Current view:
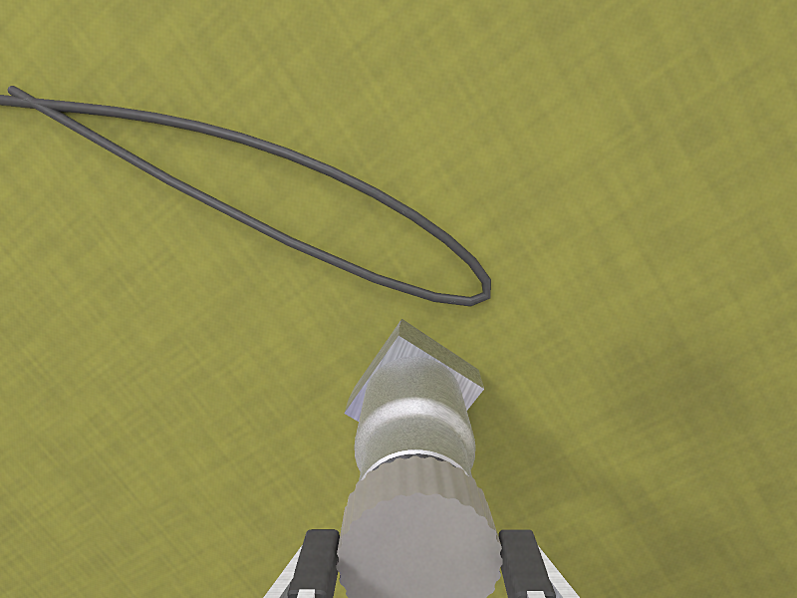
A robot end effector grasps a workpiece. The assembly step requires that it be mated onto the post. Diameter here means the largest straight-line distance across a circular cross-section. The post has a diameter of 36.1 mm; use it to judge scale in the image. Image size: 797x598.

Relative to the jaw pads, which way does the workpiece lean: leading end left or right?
Left
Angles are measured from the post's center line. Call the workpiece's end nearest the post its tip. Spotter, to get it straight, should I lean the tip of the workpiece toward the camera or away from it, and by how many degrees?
Toward the camera, 2°
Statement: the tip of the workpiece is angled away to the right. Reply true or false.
false
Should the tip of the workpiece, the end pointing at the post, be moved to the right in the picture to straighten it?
Yes
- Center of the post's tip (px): (416, 503)
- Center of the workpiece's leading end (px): (416, 520)
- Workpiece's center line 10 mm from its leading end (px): (418, 551)
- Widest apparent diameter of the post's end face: 116 px
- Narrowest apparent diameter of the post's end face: 95 px
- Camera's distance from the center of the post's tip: 12.7 cm
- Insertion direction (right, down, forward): [0.02, -0.26, 0.97]
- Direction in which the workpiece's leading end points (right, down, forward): [-0.01, -0.22, 0.98]
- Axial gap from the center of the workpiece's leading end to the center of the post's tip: 6.1 mm
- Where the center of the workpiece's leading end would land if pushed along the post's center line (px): (416, 503)
